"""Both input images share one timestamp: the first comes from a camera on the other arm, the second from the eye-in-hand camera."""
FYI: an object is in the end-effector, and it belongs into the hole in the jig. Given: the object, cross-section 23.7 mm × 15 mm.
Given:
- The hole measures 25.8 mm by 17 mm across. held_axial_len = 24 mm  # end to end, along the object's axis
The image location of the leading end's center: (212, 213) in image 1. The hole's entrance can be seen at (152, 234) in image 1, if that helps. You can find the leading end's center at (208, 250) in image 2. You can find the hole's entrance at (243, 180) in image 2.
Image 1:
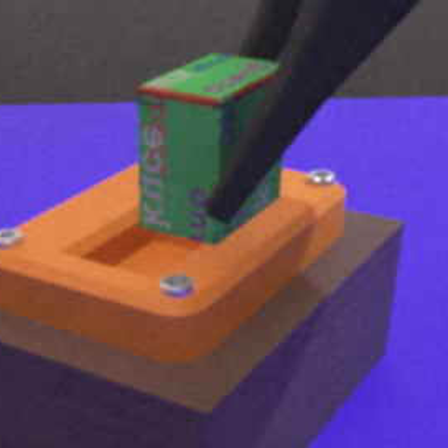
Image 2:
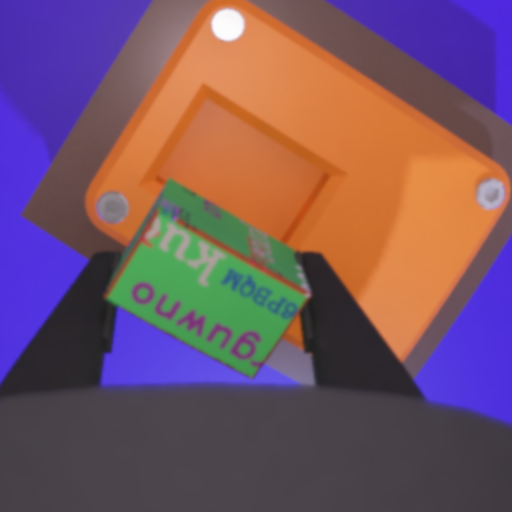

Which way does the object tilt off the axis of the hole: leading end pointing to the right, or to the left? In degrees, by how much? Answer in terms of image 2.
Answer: 0°
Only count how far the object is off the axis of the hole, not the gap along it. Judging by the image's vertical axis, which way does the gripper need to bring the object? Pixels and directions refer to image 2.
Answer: Up
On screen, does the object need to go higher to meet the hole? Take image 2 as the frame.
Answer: Yes
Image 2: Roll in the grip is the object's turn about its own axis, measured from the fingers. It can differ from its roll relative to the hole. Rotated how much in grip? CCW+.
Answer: -31°
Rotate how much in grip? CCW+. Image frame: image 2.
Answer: +31°
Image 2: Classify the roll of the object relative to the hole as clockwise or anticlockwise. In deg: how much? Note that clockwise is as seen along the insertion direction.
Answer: 1° anticlockwise
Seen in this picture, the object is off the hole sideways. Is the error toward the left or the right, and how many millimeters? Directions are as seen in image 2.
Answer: Toward the left, 6 mm
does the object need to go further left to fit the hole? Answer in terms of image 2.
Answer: no
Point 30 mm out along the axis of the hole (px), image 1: (146, 65)
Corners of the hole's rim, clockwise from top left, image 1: (74, 250), (153, 203), (226, 219), (152, 271)
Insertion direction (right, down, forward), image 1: [0.03, 0.81, 0.58]
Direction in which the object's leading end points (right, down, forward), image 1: [0.01, 0.81, 0.59]
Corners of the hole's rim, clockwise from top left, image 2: (206, 98), (332, 177), (279, 259), (153, 182)
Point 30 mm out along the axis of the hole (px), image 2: (254, 216)
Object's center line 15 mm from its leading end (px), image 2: (207, 279)
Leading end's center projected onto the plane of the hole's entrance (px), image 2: (208, 241)
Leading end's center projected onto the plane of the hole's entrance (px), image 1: (211, 247)
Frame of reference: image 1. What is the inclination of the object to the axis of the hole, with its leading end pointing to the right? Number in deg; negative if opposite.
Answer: -1
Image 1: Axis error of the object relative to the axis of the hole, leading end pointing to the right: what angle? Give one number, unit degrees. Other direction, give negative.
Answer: -1
